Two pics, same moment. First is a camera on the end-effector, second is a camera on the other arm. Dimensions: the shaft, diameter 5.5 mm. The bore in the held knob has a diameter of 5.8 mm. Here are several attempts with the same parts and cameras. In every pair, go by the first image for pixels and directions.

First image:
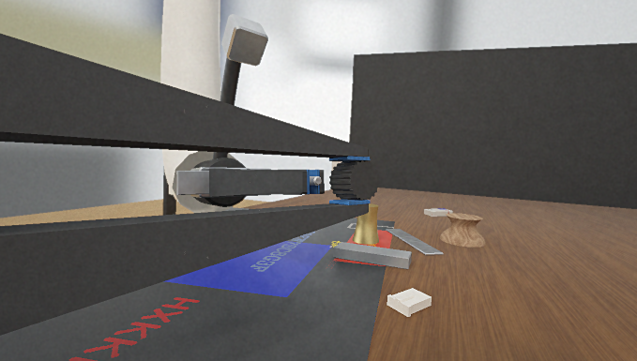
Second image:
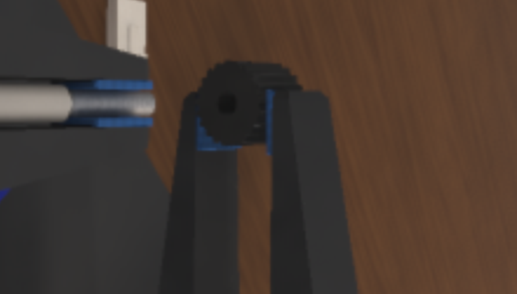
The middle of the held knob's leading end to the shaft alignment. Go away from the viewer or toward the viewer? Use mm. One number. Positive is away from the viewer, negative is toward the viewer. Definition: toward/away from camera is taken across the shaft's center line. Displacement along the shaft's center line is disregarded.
0
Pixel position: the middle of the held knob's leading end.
[344, 180]
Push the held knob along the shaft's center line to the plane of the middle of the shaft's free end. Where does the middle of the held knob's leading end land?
[318, 180]
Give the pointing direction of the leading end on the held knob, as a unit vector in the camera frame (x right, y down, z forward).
[-0.67, 0.01, 0.74]

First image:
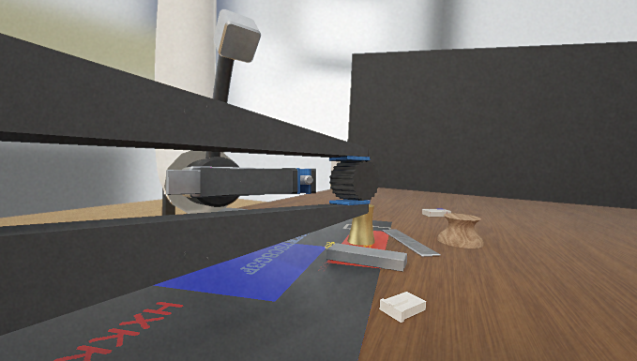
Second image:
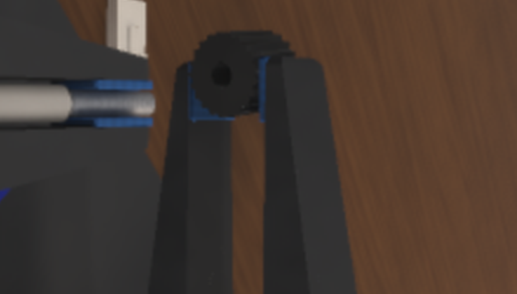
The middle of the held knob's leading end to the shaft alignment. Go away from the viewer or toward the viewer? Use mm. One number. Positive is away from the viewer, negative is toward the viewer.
-7
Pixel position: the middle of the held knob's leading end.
[343, 180]
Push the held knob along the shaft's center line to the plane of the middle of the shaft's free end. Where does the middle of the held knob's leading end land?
[319, 180]
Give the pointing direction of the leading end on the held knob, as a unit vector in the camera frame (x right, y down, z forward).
[-0.74, -0.02, 0.68]
